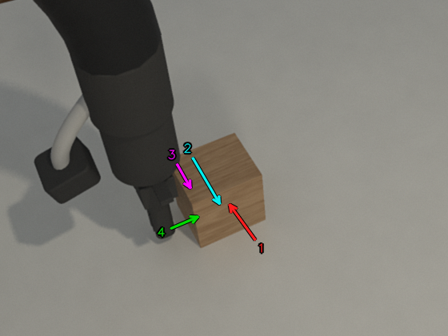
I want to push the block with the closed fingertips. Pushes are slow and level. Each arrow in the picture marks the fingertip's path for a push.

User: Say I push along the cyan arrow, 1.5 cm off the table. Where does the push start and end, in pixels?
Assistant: From [193, 158] to [219, 203]

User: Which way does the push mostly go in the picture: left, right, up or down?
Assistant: down

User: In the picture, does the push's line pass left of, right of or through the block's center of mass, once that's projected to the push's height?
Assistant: Through it

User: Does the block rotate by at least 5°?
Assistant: No.
